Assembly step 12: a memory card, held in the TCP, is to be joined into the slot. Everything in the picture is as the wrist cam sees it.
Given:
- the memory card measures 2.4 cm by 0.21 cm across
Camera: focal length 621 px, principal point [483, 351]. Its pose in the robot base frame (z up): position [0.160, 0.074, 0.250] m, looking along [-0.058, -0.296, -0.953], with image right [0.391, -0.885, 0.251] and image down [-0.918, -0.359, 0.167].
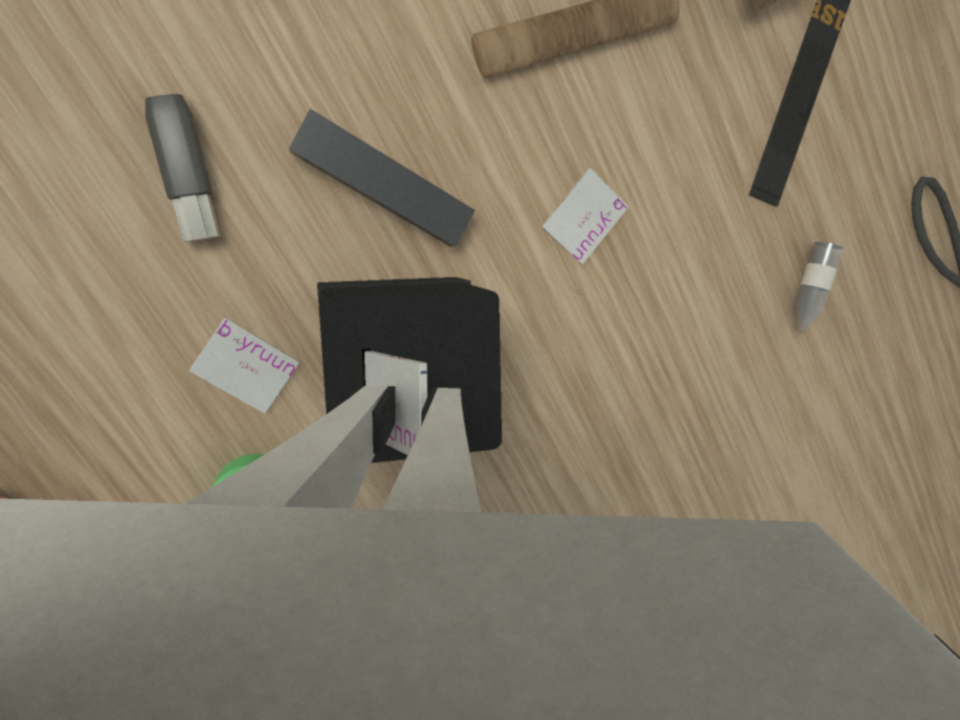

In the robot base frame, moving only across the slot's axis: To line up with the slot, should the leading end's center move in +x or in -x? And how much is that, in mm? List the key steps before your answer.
Move right ≈ 0.4 mm, along [0.40, -0.91, 0.00]
Move down in the image ≈ 0.8 mm, along [-0.91, -0.40, 0.00]
x: 0.4 × 0.4 + 0.8 × -0.91 = -0.6 mm
Final answer: -x, 0.6 mm
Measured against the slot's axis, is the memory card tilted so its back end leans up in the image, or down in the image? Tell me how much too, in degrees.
Up, 3°
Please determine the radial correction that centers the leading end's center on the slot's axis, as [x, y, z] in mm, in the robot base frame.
[-0.6, -0.7, 0.0]
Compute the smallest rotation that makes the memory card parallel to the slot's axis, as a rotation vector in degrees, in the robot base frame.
[-17, -11, 0]
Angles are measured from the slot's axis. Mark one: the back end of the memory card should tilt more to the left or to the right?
left
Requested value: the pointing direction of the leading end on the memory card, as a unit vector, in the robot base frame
[-0.19, 0.29, -0.94]
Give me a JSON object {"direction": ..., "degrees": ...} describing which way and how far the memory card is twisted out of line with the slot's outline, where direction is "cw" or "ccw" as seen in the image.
{"direction": "cw", "degrees": 2}
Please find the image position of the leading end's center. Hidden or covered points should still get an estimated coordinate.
[369, 393]
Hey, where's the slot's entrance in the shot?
[368, 388]
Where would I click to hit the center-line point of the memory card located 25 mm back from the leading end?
[410, 407]
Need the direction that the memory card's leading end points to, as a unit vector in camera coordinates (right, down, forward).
[-0.57, -0.09, 0.82]
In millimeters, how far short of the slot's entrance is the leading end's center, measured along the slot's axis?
Hard to tell from nearly end-on: about 3 to 23 mm. A look from the side would settle it.
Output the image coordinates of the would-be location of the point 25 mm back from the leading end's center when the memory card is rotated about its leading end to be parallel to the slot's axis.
[377, 417]
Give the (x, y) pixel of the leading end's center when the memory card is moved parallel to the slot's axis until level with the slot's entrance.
[366, 386]
